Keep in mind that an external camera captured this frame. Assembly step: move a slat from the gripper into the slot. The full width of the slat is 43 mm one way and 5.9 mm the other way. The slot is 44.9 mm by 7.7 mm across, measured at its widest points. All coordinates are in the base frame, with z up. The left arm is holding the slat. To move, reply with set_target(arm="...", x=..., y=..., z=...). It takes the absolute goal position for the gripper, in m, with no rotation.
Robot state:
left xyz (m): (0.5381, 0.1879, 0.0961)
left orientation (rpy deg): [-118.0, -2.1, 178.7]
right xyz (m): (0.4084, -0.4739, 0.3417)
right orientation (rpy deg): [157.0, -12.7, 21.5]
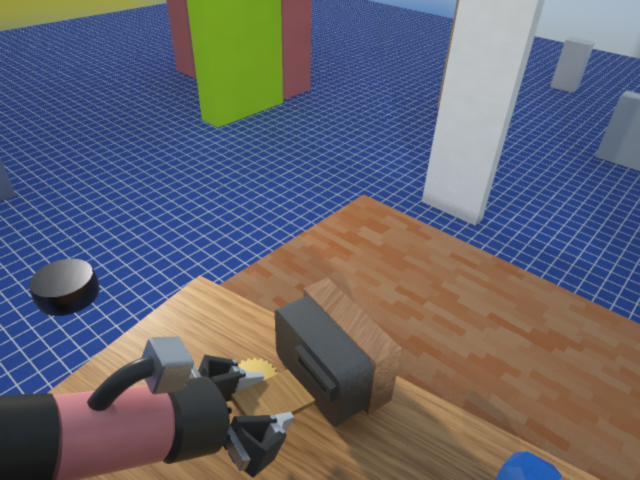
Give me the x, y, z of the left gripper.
(0.5381, 0.1879, 0.0961)
